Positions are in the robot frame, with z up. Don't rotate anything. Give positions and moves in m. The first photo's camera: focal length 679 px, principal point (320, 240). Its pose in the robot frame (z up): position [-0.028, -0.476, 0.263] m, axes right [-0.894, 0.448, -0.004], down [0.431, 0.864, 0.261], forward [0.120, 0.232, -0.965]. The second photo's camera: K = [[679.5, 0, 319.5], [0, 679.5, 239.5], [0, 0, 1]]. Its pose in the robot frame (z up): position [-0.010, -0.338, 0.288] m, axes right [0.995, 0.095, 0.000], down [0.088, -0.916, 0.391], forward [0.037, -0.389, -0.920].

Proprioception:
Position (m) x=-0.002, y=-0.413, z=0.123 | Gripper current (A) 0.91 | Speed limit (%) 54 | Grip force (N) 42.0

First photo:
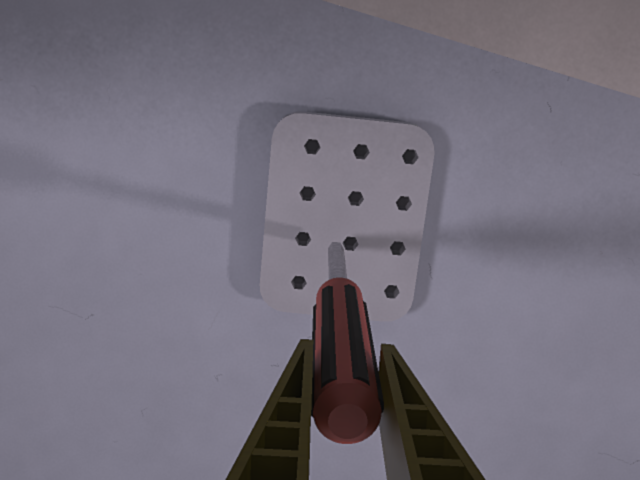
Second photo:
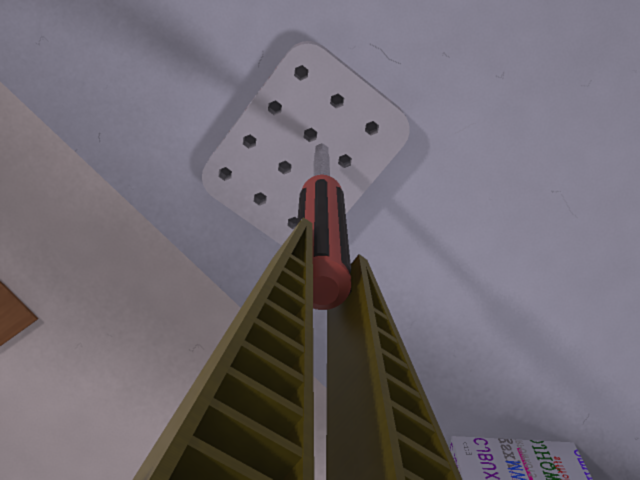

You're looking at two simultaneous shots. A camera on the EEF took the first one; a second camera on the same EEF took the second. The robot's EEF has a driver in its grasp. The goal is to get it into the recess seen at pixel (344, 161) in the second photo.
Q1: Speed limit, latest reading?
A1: 54%

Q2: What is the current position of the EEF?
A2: x=-0.002, y=-0.413, z=0.123
